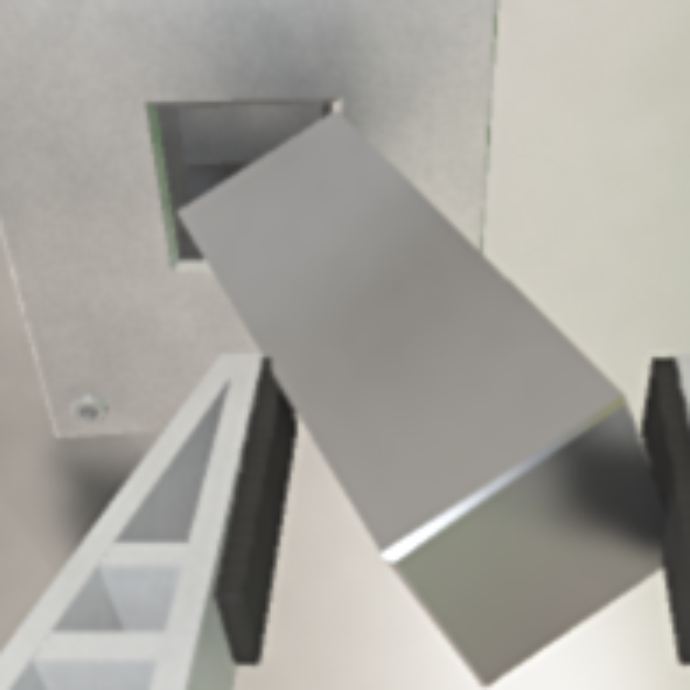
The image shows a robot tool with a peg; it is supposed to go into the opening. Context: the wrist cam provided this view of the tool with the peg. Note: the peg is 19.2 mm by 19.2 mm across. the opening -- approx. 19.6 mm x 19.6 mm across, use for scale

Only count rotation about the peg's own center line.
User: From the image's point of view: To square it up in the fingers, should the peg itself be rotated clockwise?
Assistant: Yes
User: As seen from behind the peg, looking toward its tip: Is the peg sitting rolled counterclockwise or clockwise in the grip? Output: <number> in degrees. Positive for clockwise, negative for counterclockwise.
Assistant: -23
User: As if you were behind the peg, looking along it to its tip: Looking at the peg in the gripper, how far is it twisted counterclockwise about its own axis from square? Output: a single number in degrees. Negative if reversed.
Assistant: +23
